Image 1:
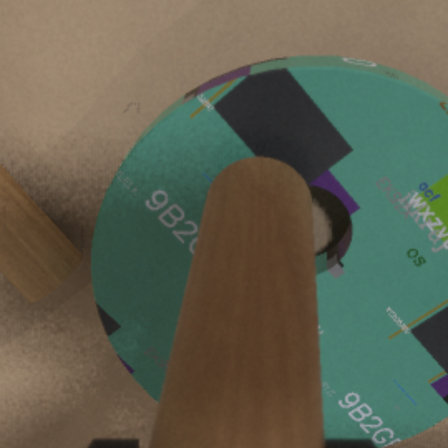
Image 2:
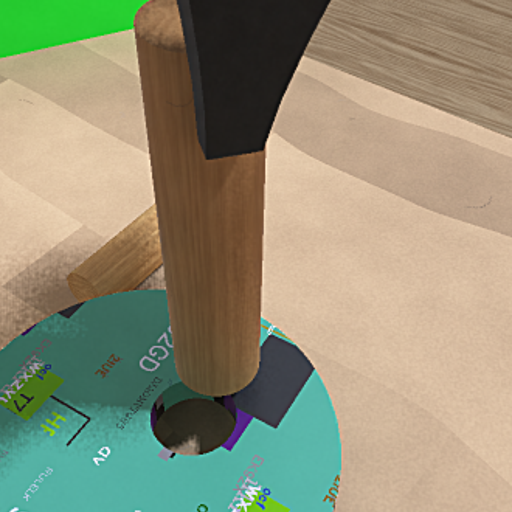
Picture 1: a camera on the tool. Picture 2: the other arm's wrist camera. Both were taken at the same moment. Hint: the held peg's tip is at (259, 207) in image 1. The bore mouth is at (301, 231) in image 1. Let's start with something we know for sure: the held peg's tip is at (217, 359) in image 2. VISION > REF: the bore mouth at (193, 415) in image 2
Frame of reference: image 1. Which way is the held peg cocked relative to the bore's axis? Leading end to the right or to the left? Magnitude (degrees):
Left, 1°
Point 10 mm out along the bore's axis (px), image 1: (301, 258)
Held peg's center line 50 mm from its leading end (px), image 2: (208, 171)
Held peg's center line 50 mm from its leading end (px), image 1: (242, 391)
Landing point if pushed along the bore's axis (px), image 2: (218, 378)
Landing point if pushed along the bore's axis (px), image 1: (260, 191)

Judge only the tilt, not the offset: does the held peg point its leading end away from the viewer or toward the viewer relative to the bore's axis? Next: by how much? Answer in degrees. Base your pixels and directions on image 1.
0°
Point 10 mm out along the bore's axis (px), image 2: (190, 388)

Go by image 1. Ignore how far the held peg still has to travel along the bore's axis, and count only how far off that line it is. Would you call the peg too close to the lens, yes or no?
Yes
